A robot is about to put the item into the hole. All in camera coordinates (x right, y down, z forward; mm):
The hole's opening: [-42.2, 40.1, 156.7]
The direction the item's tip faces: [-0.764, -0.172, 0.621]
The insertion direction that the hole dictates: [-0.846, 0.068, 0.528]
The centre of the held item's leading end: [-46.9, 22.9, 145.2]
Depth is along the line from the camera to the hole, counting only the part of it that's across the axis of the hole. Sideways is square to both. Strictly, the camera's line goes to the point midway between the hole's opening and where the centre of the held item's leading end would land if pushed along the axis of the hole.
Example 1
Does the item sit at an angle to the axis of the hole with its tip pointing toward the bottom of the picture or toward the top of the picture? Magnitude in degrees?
15° up
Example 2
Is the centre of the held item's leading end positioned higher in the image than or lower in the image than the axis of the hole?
Higher
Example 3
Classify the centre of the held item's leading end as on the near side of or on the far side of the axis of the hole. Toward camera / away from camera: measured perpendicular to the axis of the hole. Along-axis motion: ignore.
Near side
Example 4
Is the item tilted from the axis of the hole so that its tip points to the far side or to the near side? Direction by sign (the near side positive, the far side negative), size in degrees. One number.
-4
